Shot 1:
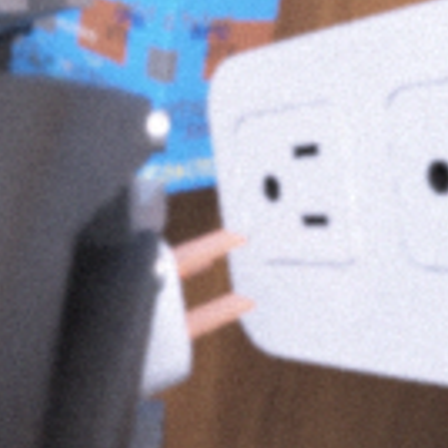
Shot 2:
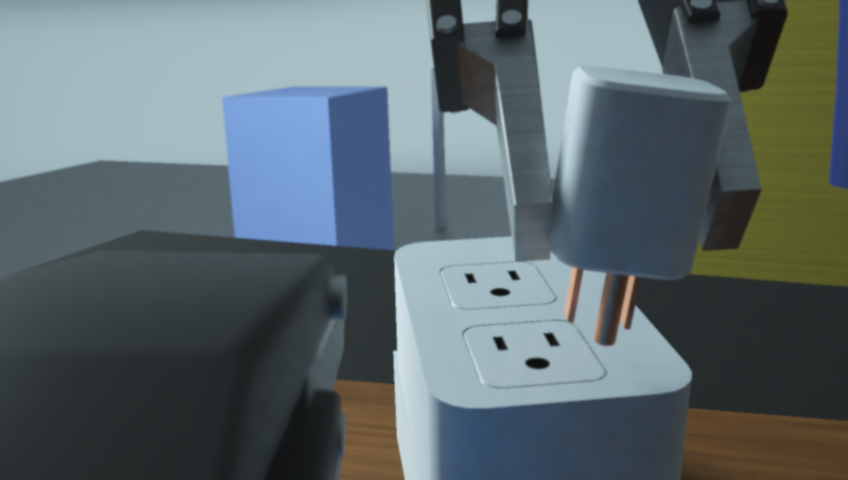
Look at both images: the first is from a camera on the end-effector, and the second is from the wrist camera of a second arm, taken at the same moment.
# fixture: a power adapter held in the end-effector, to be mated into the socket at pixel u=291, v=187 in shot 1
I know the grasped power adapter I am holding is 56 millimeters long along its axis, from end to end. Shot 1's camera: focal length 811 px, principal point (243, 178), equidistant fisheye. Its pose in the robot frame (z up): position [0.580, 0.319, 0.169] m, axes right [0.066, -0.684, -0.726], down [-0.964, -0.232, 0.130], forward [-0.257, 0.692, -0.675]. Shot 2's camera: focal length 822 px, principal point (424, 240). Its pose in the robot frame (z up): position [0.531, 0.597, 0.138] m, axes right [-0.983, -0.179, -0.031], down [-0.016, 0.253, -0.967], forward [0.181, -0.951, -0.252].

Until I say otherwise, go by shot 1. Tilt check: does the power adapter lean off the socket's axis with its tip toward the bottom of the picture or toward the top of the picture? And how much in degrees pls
7.3° up
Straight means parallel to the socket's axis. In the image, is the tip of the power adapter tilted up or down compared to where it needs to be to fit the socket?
up
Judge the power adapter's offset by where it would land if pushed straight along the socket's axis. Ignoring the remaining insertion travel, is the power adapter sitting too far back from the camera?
Yes.
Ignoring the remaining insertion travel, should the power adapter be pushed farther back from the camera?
No.
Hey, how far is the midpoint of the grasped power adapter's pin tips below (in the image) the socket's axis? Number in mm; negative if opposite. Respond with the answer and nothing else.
11
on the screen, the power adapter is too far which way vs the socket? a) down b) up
a
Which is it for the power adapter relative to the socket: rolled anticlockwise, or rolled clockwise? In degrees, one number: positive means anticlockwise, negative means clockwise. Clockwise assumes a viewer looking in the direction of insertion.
-10.2
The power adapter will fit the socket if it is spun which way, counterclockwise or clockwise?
counterclockwise
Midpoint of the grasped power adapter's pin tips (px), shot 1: (224, 263)
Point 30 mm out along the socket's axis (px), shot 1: (151, 213)
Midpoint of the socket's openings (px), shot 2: (531, 351)
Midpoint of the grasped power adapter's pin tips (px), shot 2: (599, 330)
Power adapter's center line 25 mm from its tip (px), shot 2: (621, 224)
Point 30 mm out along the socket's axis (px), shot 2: (534, 231)
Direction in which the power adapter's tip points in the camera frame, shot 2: [-0.11, 0.94, 0.33]
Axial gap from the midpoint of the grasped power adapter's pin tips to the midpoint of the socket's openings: 10 mm
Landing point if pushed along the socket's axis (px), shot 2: (597, 369)
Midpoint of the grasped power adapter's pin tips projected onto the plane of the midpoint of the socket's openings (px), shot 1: (264, 253)
